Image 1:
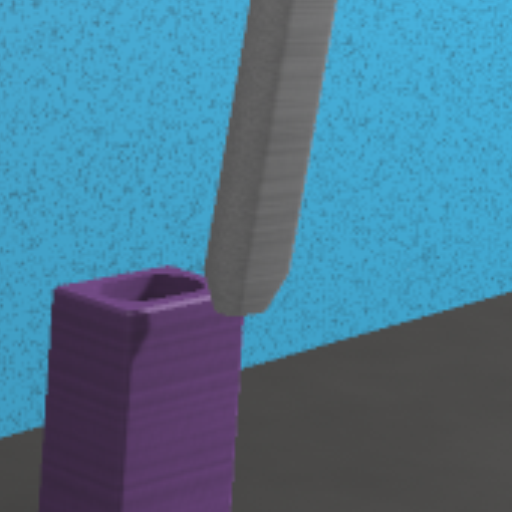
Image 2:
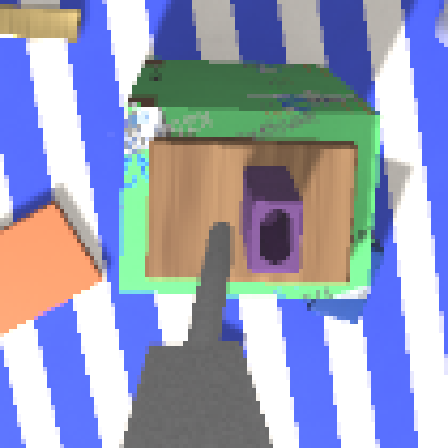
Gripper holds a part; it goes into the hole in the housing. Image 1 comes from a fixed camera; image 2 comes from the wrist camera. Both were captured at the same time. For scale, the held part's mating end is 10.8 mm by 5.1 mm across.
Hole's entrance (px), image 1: (150, 287)
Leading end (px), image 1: (239, 309)
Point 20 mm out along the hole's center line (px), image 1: (162, 96)
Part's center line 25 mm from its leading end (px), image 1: (282, 67)
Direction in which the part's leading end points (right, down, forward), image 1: [-0.17, 0.98, 0.04]
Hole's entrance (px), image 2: (276, 237)
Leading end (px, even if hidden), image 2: (222, 238)
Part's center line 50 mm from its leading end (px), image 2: (206, 324)
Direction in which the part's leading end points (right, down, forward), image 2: [0.09, -0.08, 0.99]
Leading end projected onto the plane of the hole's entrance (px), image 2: (222, 237)
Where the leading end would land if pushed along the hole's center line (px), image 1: (239, 313)

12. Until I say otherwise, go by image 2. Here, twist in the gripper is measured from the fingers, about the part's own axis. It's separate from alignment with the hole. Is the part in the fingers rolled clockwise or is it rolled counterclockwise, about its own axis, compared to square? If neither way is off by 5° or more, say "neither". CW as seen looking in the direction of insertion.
neither

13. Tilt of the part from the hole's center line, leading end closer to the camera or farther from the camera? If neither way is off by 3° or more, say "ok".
ok

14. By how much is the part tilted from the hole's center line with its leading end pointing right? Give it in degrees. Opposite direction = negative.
6

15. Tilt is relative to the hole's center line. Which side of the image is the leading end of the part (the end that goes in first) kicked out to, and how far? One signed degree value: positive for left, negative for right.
-6°

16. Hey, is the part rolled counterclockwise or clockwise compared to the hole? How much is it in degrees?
Counterclockwise, 3°

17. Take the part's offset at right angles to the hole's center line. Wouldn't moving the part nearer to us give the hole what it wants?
No

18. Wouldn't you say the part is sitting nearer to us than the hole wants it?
Yes
